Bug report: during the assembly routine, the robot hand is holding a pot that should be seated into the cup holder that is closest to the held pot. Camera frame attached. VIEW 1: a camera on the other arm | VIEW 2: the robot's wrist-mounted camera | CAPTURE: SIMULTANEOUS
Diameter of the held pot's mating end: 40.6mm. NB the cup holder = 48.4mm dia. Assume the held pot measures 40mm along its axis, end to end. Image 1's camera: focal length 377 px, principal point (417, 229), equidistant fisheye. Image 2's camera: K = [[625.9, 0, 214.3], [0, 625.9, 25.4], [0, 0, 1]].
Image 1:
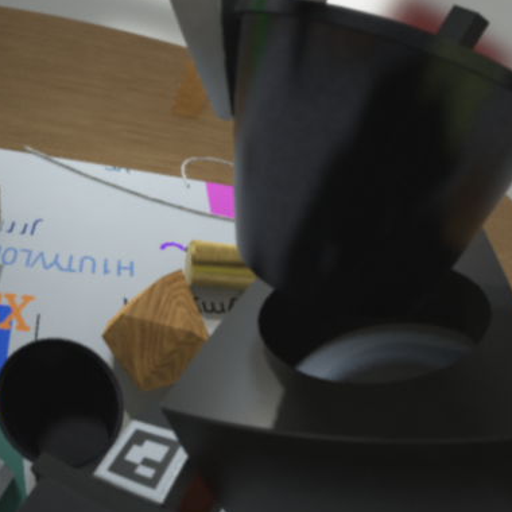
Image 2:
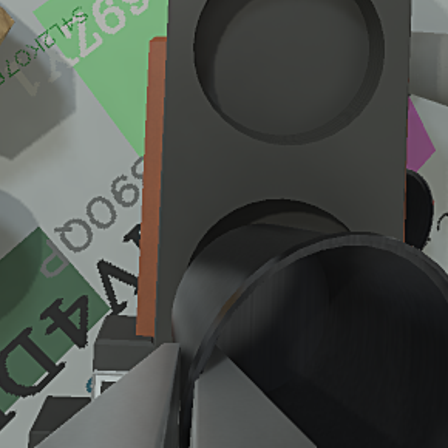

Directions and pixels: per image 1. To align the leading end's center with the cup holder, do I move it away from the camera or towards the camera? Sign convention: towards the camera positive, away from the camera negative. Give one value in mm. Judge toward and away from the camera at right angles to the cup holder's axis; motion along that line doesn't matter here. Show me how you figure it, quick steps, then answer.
Image 1: leading end at (337, 254), cup holder at (373, 303)
Image 2: leading end at (254, 310), cup holder at (279, 295)
Let g be the gap along the axis, d the offset away from image 1's camera, and s the offset to the right in image 1
s ≈ -6.7 mm
In image 1 it looks 10.1 mm out along the axis: 0.86 g + 0.51 d + 0.03 s = 10.1
In image 2 it looks 1.9 mm out along the axis: 0.39 g - 0.91 d + 0.09 s = 1.9
Solving: g = 10.9 mm, d = 1.9 mm
Answer: 1.9

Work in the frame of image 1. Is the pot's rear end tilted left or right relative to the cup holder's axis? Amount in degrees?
Right, 19 deg

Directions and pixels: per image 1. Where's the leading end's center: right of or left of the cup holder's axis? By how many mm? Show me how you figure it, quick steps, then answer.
Leading end at (337, 254), cup holder at (373, 303)
Gap along the axis ≈ 10.8 mm
Pushed straight in, it lands at (341, 301)
Its miss has a component of 31.8 px left
Scale that way ≈ 4.77 px/mm
Offset = 31.8 / 4.77 = 6.7 mm
Answer: Left, 6.7 mm
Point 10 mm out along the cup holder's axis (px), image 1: (371, 259)
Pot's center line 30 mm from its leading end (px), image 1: (384, 107)
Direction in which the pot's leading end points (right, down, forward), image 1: [-0.34, 0.89, 0.31]
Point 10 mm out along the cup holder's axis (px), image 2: (283, 313)
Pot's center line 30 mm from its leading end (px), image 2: (317, 377)
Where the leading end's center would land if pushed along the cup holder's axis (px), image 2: (251, 291)
